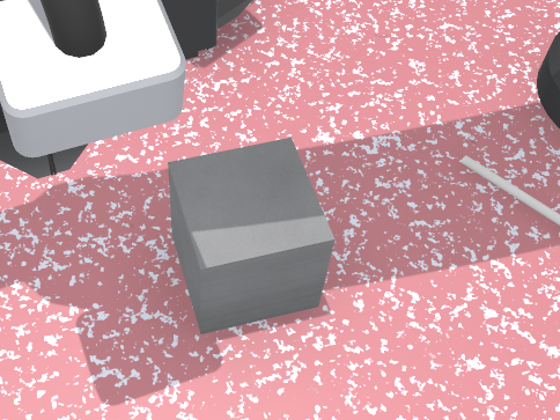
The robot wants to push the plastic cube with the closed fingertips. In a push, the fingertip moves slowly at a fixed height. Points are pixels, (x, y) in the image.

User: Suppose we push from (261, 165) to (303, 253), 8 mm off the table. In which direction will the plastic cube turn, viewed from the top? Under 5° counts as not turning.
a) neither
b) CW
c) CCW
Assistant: b

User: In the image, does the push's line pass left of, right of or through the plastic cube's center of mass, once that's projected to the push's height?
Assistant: Right of it

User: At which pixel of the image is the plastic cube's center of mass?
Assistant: (245, 236)

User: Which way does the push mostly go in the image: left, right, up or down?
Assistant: down
